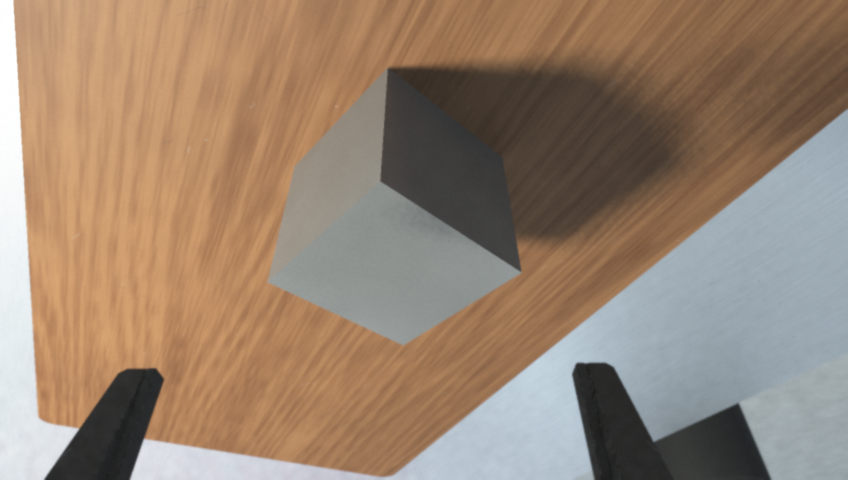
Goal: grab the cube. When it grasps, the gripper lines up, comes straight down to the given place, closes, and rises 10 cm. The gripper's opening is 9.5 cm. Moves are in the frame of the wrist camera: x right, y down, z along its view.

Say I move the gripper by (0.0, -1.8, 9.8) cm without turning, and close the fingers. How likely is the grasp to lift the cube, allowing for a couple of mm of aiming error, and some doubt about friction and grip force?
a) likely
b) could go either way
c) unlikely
c

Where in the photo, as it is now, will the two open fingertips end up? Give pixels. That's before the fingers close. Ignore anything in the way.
(276, 269) and (508, 266)

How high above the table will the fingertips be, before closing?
3.1 cm

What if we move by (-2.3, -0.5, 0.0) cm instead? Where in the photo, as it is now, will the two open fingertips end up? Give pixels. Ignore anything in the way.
(62, 350) and (474, 345)

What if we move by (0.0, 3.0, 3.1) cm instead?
(212, 450) and (544, 446)
